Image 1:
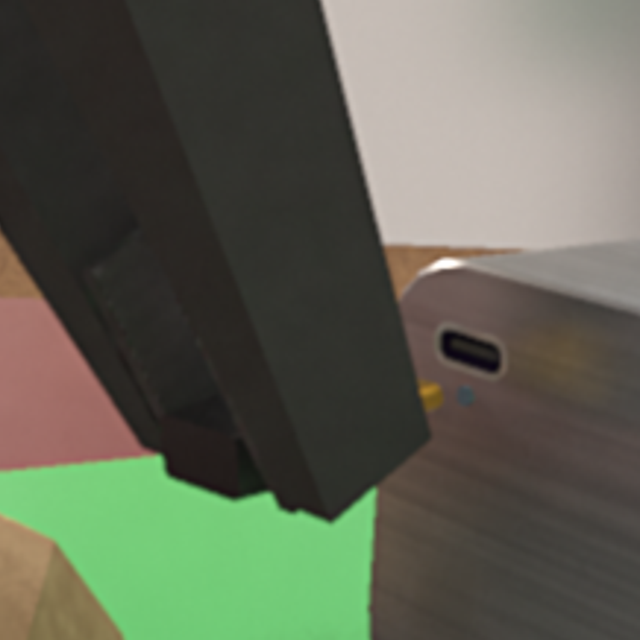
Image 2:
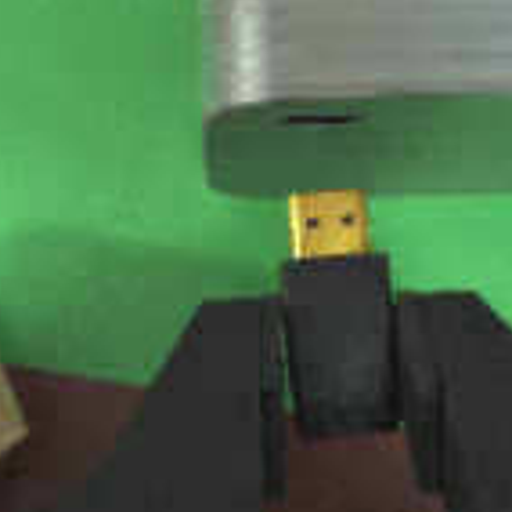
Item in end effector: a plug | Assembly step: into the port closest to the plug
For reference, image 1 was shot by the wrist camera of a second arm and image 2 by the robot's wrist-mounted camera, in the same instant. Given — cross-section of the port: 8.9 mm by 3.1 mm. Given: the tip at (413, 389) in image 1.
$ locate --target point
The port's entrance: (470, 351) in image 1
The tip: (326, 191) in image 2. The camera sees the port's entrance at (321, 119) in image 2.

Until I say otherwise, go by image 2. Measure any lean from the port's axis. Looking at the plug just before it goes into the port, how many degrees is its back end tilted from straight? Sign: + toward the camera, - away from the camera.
-5.5°
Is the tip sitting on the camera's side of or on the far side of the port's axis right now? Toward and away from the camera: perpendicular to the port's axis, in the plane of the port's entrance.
Far side
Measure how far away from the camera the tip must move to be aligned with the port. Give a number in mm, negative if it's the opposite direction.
-3
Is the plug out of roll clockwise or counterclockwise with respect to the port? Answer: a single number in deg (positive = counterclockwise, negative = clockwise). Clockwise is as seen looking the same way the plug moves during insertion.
2.8
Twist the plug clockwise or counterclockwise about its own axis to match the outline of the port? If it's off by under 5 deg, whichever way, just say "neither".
neither
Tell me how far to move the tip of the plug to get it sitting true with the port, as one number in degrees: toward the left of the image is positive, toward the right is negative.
-3.2°
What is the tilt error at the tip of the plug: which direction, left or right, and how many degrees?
Left, 3.2°
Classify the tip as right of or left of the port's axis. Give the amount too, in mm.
0 mm
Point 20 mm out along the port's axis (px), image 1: (301, 378)
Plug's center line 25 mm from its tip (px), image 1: (200, 457)
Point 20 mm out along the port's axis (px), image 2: (329, 310)
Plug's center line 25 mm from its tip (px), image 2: (349, 432)
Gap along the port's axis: 7 mm
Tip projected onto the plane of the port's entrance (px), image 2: (323, 125)
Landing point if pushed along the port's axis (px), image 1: (470, 379)
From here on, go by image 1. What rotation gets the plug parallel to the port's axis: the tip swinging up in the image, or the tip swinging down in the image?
Down
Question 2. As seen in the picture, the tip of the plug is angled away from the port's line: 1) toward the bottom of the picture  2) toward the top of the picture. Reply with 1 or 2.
2
